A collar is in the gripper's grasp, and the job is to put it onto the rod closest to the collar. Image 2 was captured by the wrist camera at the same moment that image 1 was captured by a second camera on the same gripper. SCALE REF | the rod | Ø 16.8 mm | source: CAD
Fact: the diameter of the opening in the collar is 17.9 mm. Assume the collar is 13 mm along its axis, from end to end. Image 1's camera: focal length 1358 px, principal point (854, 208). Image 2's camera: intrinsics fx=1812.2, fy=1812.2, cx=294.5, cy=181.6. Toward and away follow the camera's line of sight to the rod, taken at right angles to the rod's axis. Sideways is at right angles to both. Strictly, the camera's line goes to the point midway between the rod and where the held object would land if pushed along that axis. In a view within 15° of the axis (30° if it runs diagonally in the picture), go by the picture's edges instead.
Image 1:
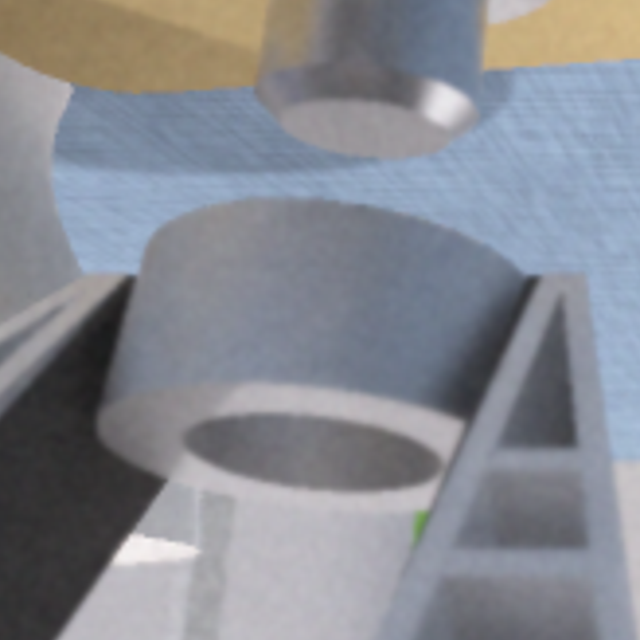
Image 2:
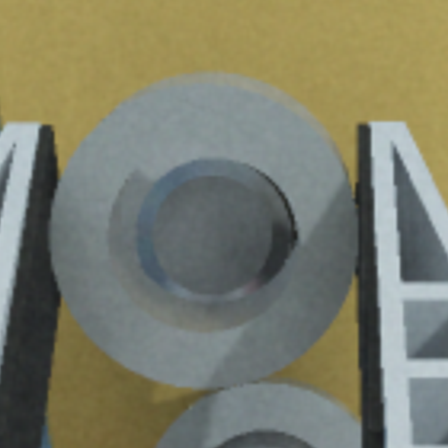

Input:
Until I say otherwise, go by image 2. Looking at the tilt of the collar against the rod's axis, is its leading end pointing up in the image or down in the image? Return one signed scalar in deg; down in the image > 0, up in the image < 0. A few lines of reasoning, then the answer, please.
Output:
Leading end at (211, 214)
10 mm back along its center line: (206, 231)
If it were straight, that would be at (205, 211)
The difference has a component of 19.9 px down in the image
At about 10.58 px/mm, that's 19.9 / 10.58 = 1.9 mm
Its rear end leans asin(1.9 / 10) = 11° that way, so its leading end points up in the image
Answer: -11
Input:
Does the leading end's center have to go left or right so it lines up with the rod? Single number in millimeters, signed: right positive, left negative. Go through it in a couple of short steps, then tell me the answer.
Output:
Leading end at (211, 214), rod at (212, 235)
Gap along the axis ≈ 12.1 mm
Pushed straight on, it lands at (217, 217)
Its miss has a component of 5.5 px right
Scale that way ≈ 9.38 px/mm
Offset = 5.5 / 9.38 = 0.6 mm
Answer: -0.6
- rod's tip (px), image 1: (366, 130)
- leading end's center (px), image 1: (350, 286)
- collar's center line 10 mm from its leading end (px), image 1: (326, 410)
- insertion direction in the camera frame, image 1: [0.00, -0.95, 0.31]
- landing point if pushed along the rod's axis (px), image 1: (367, 139)
